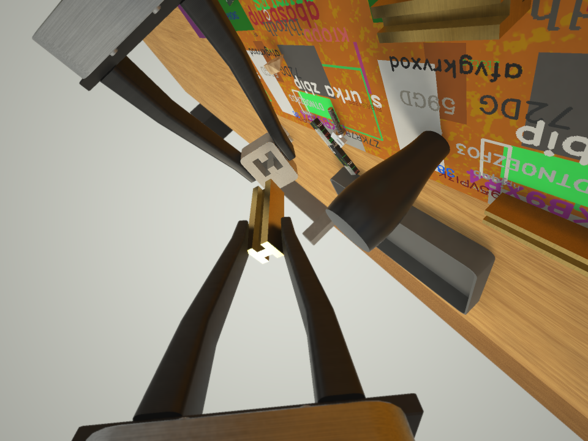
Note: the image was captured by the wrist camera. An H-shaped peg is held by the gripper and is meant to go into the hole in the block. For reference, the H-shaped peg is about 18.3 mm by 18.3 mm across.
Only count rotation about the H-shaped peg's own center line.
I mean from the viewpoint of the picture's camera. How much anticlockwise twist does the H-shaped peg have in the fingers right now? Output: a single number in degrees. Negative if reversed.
+31

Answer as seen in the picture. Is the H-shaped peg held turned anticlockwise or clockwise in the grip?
Anticlockwise

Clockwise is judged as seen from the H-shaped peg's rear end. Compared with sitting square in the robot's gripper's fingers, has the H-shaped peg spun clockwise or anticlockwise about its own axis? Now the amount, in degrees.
31 deg anticlockwise

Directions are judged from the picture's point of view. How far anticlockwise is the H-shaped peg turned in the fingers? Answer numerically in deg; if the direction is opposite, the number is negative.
+31
